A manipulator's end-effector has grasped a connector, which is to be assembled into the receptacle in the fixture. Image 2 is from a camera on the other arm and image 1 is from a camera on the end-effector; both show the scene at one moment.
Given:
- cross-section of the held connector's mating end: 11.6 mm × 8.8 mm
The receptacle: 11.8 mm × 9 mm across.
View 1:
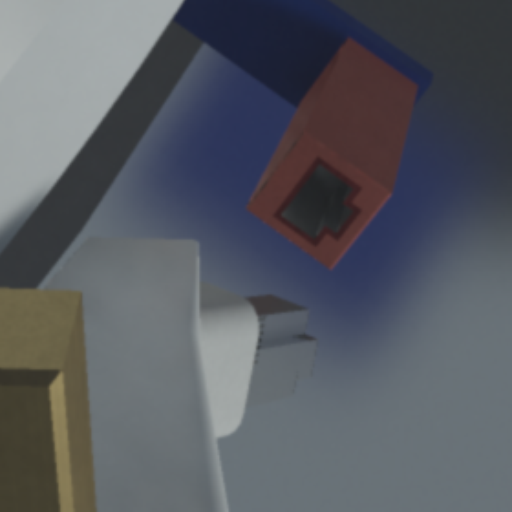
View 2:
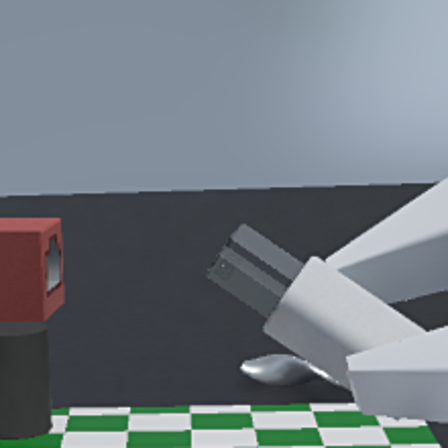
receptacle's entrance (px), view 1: (316, 202)
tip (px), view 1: (283, 344)
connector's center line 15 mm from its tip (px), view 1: (213, 356)
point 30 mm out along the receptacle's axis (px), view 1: (279, 298)
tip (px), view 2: (224, 249)
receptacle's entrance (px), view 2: (53, 268)
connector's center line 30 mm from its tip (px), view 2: (350, 335)
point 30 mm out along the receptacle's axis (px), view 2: (203, 269)
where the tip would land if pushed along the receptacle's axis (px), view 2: (56, 249)
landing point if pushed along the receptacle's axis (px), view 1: (324, 226)
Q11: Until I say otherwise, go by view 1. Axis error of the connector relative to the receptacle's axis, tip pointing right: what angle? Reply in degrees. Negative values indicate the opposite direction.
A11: 31
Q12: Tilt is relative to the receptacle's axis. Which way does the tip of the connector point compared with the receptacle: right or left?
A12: Right
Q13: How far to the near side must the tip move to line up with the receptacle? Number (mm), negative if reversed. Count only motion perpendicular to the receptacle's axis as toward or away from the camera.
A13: 3.7
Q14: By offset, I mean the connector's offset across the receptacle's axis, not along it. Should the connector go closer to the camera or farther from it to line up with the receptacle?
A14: Closer
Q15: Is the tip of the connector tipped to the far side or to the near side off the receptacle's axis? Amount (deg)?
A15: far side, 15 degrees
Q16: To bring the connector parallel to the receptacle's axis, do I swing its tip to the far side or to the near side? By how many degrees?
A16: near side, 15 degrees
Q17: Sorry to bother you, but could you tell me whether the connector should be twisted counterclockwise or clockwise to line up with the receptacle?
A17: Clockwise
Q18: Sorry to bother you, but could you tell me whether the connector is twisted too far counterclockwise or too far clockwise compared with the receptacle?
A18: Counterclockwise
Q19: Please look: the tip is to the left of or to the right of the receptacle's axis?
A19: right
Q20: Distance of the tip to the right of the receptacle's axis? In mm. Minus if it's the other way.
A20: 2.6
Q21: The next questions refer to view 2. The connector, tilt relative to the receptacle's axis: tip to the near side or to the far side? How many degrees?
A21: near side, 1 degree
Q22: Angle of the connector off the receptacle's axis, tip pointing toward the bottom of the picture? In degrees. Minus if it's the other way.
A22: -34
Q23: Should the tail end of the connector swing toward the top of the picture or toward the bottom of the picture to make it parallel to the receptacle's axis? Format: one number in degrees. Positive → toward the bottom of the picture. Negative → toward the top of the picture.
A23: -34
